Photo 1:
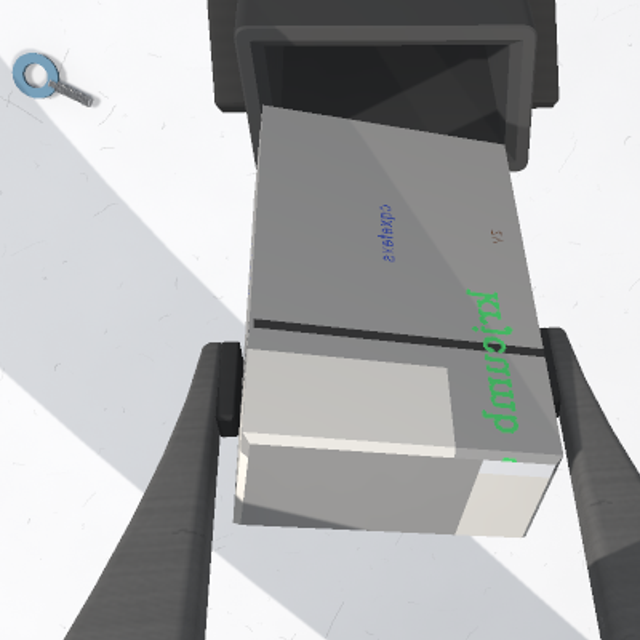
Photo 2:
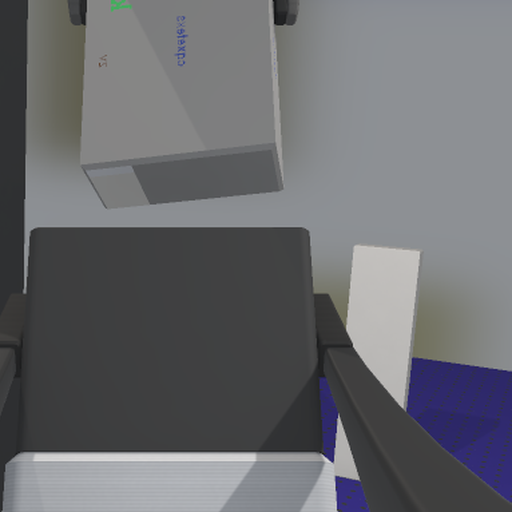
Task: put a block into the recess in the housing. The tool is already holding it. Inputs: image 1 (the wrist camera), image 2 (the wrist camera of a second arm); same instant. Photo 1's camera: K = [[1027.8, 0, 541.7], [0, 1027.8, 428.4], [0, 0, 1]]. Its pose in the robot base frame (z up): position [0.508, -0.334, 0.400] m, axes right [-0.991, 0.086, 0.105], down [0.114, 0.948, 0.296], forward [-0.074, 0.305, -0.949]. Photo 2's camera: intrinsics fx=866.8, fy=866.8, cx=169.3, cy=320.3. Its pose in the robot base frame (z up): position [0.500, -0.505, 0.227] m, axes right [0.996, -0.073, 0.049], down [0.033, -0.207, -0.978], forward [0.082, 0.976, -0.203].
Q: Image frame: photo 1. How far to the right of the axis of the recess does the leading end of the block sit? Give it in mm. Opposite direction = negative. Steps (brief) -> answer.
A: Leading end at (378, 168), recess at (391, 105)
Gap along the axis ≈ 18.3 mm
Pushed straight in, it lands at (374, 106)
Its miss has a component of 17.1 px left
Scale that way ≈ 5.59 px/mm
Offset = 17.1 / 5.59 = 3.1 mm
So: -3.1
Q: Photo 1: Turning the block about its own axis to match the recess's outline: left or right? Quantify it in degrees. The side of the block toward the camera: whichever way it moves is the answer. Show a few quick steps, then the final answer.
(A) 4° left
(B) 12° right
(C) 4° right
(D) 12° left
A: Across its leading end, its midline runs from (264, 151) to (485, 184)
Matched to the recess, that would run from (264, 170) to (488, 166)
So it's rolled about 12° right
So: D
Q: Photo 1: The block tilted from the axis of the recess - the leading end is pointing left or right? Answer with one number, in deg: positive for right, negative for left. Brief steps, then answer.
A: Leading end at (378, 168)
50 mm back along its center line: (391, 387)
If it were straight, that would be at (391, 387)
The difference has a component of 0.0 px right
At about 7.29 px/mm, that's 0.0 / 7.29 = 0.0 mm
Its tail end leans asin(0.0 / 50) = 0° that way
So: 0
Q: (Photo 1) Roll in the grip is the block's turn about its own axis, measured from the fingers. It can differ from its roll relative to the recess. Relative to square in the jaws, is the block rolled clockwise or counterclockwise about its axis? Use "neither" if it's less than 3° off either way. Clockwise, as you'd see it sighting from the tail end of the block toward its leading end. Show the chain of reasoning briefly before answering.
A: Across its leading end, its midline runs from (264, 151) to (485, 184)
Square in the fingers, that would run from (264, 170) to (488, 166)
So it's rolled about 12° clockwise
So: clockwise
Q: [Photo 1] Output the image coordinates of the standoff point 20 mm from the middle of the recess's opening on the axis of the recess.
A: (397, 173)
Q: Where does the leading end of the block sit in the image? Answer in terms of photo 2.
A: (184, 181)
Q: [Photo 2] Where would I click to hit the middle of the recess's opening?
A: (169, 261)
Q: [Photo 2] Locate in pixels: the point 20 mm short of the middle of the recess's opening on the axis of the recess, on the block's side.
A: (169, 173)
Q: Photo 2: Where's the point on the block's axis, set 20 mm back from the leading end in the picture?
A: (184, 99)
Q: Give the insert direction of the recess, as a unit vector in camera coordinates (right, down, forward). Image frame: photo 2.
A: [0.00, 0.93, -0.36]
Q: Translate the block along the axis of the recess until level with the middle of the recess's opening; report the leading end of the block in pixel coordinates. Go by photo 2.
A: (185, 262)
